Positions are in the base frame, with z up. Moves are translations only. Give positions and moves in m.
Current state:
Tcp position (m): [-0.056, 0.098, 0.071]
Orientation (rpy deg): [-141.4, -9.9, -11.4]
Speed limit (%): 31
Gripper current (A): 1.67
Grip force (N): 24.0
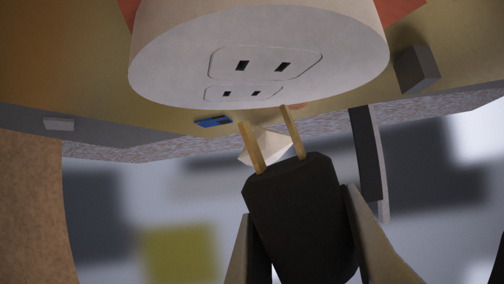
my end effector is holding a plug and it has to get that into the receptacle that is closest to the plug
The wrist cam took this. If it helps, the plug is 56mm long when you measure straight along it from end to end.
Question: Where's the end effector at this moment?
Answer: [-0.056, 0.098, 0.071]
